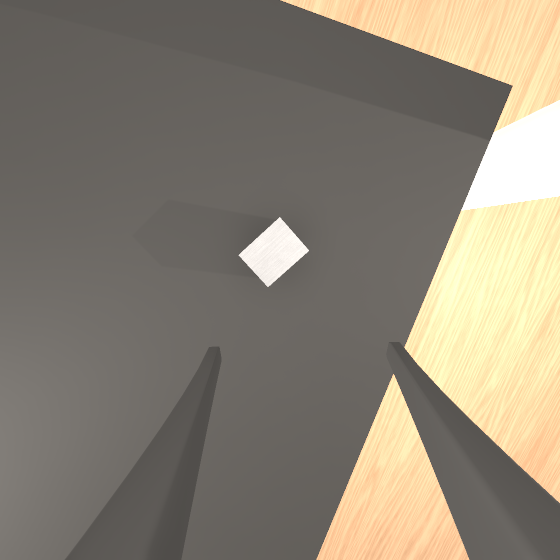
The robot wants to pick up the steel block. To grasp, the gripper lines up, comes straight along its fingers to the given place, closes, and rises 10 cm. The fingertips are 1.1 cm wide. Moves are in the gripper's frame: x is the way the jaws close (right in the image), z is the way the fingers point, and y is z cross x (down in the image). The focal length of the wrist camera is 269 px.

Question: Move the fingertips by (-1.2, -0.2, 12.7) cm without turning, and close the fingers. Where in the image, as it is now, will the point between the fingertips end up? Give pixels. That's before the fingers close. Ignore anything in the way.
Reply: (278, 248)

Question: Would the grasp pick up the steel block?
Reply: Yes

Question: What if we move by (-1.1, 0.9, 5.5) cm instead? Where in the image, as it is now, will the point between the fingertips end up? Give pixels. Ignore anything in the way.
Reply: (280, 304)

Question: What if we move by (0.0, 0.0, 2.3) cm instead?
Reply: (300, 321)

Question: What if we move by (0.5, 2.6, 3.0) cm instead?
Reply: (306, 346)

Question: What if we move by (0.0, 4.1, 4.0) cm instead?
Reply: (297, 353)

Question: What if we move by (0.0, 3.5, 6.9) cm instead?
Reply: (295, 321)

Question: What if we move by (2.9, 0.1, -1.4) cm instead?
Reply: (372, 374)

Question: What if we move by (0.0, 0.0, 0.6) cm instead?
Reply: (302, 342)

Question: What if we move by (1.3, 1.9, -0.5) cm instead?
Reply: (330, 385)
